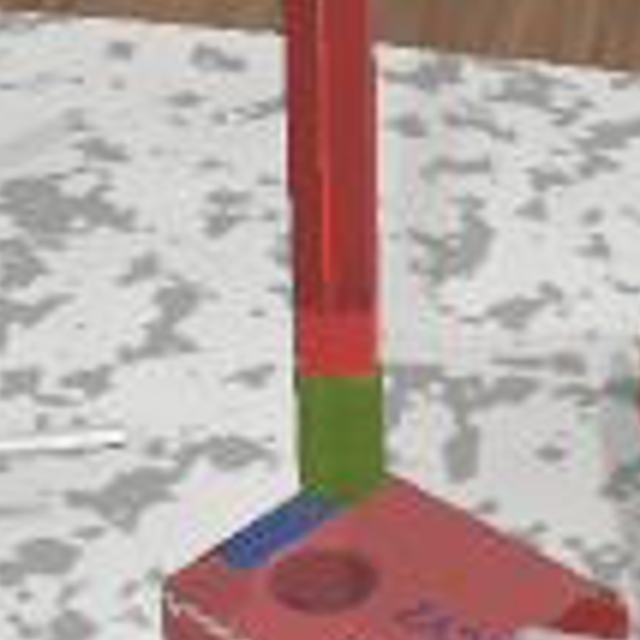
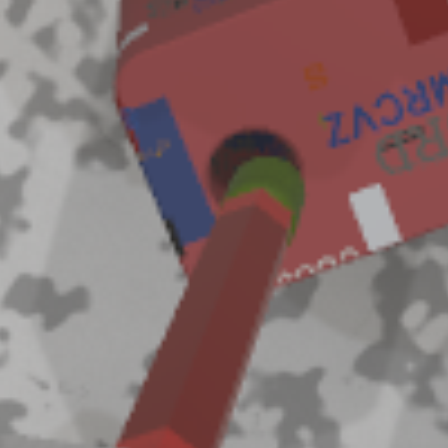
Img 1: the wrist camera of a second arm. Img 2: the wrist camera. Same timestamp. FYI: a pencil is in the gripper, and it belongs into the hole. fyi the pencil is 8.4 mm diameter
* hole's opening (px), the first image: (320, 575)
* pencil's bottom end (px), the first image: (342, 487)
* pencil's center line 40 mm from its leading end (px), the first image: (330, 93)
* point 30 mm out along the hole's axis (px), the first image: (319, 320)
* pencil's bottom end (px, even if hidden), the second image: (268, 191)
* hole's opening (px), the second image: (253, 177)
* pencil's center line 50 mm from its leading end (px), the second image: (212, 335)
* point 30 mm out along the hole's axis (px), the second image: (264, 263)
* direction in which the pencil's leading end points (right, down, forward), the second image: [0.18, -0.36, 0.92]
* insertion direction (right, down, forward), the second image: [0.03, -0.40, 0.92]
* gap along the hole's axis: 11.0 mm
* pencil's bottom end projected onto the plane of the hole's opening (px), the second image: (264, 162)
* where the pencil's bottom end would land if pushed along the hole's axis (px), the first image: (342, 577)

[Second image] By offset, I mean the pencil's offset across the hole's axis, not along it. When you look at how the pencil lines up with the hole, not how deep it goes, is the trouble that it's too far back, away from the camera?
No

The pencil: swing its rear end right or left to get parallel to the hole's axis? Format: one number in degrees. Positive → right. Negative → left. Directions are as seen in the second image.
+8

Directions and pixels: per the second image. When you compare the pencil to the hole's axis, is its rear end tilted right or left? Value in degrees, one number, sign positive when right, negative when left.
-8

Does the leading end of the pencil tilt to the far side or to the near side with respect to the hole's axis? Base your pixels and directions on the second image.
far side

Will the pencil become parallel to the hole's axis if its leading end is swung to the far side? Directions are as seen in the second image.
no
